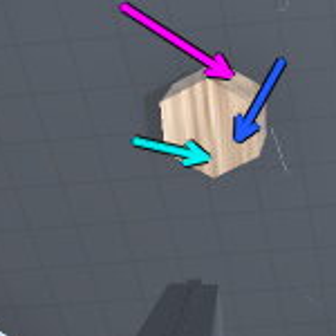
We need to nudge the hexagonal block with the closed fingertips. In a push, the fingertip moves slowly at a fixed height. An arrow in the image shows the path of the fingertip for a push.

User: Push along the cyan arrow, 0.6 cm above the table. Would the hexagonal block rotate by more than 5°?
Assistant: Yes
